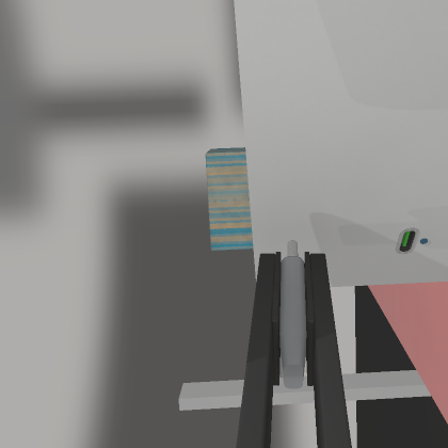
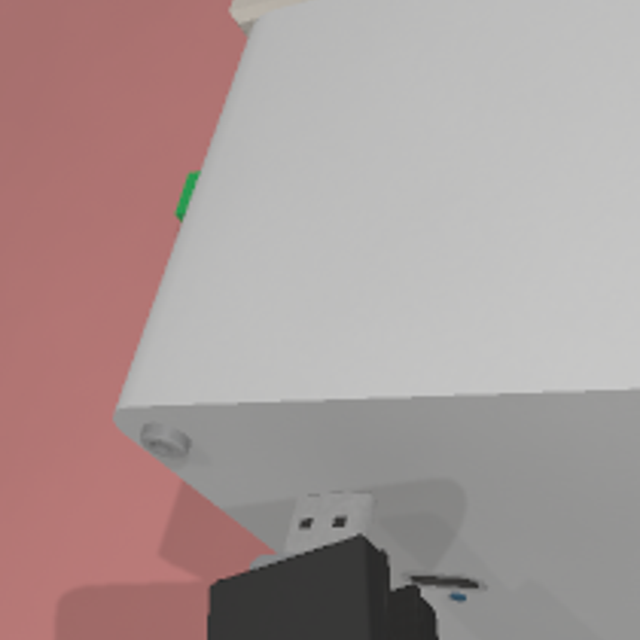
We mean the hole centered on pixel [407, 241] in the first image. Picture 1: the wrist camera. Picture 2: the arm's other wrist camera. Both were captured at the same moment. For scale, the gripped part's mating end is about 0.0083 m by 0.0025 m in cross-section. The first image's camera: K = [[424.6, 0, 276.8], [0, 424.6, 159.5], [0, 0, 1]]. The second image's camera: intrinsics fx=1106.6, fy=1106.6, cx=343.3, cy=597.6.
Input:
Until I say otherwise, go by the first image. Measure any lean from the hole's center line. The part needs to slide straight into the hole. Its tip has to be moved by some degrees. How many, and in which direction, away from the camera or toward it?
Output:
5.2 degrees, toward the camera.
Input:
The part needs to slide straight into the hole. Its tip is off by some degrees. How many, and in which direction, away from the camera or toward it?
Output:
5.2 degrees, away from the camera.
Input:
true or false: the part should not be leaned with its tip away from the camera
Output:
true
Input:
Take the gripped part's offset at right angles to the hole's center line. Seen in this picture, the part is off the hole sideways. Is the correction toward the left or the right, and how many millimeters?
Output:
Toward the right, 29.1 mm
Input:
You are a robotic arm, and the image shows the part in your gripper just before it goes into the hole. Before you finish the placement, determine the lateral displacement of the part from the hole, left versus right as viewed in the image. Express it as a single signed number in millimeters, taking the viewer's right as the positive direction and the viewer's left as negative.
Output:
-29.1 mm
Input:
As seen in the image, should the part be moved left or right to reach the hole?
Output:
Right
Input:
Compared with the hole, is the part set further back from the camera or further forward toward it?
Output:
Further forward
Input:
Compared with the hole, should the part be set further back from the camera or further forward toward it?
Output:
Further back
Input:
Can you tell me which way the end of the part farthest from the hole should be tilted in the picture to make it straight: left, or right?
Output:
Right
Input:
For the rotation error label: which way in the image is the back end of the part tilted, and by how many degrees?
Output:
Left, 3.0°
